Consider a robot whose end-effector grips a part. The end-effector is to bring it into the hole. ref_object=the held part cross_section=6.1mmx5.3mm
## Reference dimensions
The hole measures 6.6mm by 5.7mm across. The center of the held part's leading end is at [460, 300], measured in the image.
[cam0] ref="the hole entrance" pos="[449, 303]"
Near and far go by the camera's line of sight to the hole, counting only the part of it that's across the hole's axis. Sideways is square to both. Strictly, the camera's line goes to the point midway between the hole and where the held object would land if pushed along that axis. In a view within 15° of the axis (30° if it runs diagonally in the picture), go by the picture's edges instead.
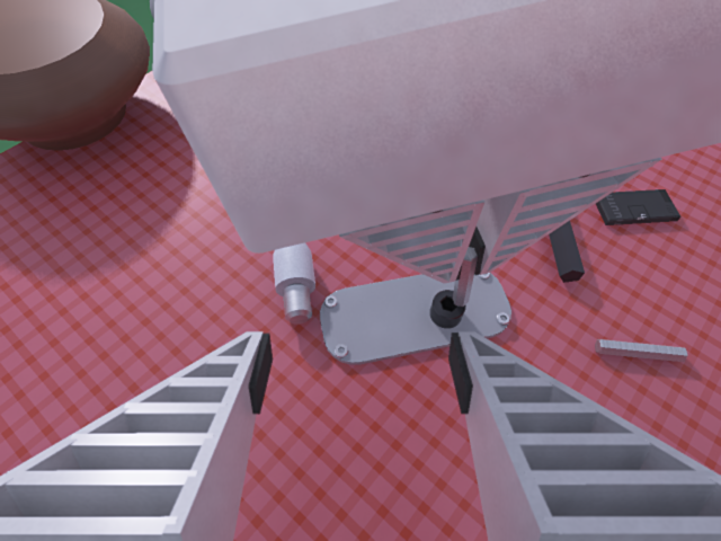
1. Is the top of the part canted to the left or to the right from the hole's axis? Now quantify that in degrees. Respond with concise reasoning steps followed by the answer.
Bottom at [460, 300]
30 mm back along its center line: [467, 256]
If it were straight, that would be at [478, 255]
The difference has a component of 9.5 px to the left
At about 3.15 px/mm, that's 9.5 / 3.15 = 3.0 mm
Its top leans asin(3.0 / 30) = 6° that way, so its bottom points to the right
Final answer: 6° left

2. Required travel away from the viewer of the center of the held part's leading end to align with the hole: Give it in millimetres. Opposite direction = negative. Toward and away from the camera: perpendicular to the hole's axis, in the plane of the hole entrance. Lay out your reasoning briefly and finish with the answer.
Bottom at [460, 300], hole at [449, 303]
Gap along the axis ≈ 1.8 mm
Pushed straight in, it lands at [459, 302]
Its miss has a component of 4.8 px away from the viewer
Scale that way ≈ 2.25 px/mm
Offset = 4.8 / 2.25 = 2.1 mm
Final answer: -2.1

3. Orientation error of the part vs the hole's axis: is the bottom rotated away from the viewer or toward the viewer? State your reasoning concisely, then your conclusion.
If it were straight, the part would be seen about 32° from end-on
It's seen about 28° from end-on
Its top leans 32 - 28 = 4° toward the viewer, so its bottom points away from the viewer
Final answer: away

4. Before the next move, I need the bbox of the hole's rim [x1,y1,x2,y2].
[441, 296, 457, 311]

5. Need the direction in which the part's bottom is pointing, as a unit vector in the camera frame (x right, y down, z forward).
[0.10, 0.52, 0.85]
